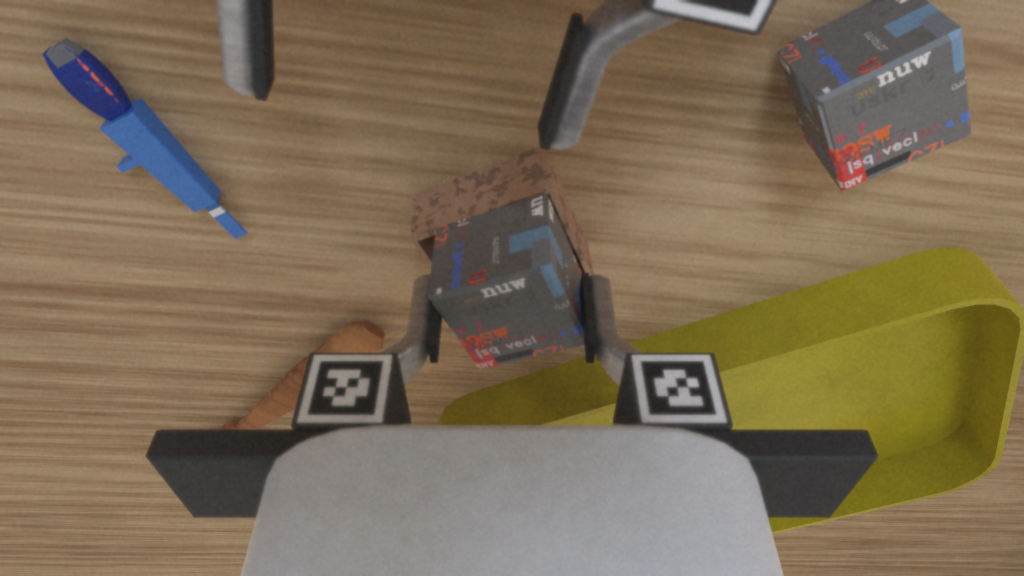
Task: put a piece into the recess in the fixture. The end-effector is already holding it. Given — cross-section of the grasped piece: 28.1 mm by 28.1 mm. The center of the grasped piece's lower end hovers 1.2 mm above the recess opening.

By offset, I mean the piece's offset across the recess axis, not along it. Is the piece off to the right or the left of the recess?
It's off to the right.

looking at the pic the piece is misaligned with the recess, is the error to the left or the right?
to the right

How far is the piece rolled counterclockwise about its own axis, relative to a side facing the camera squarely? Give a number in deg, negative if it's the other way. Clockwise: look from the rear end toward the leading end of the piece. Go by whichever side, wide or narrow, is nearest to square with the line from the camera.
21

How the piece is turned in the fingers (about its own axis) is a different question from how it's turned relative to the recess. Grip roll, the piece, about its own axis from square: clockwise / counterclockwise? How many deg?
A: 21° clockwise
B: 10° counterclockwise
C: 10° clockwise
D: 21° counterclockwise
D

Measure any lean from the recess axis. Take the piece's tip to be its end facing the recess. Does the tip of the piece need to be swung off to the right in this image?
No.

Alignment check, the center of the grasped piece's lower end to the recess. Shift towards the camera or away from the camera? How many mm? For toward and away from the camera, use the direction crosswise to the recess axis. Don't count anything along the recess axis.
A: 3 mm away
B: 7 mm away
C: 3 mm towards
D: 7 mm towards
B

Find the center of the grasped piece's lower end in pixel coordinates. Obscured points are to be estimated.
[511, 249]

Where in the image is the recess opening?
[508, 265]

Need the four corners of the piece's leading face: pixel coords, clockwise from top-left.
[441, 226], [544, 195], [577, 270], [484, 295]

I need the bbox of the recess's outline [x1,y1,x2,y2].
[417, 193, 592, 326]

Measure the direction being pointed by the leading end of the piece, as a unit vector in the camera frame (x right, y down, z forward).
[0.00, -0.73, 0.69]

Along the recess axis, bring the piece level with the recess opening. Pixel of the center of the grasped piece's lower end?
[511, 246]

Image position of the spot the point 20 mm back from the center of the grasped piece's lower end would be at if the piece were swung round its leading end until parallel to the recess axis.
[517, 307]
